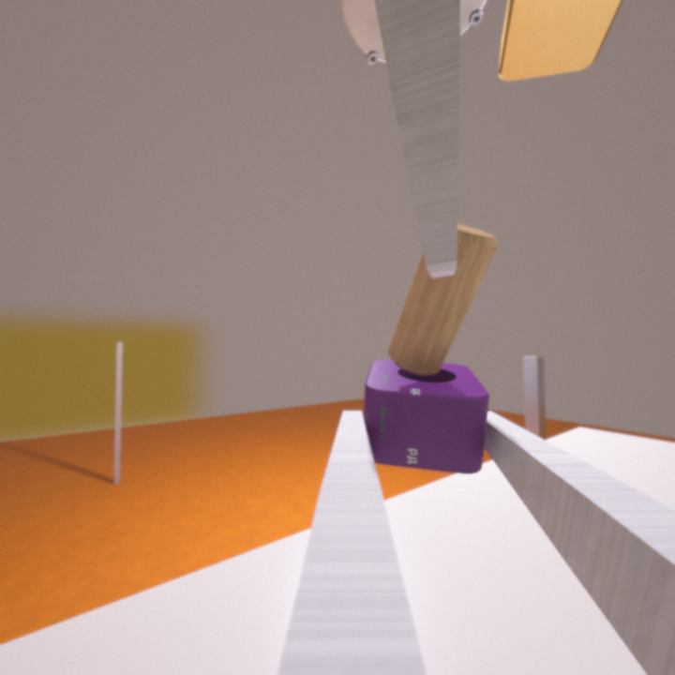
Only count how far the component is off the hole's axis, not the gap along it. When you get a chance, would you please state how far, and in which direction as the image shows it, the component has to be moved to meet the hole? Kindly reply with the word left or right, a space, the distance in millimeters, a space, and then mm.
right 5 mm
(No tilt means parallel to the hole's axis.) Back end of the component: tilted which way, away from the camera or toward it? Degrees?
Toward the camera, 15°
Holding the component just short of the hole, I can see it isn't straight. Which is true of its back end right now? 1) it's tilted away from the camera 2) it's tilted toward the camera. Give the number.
2
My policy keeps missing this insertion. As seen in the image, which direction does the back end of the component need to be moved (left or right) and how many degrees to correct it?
Left, 17 degrees
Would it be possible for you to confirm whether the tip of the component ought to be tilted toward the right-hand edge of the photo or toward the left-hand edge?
It ought to be tilted toward the right-hand edge.
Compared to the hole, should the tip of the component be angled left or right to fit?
Right.
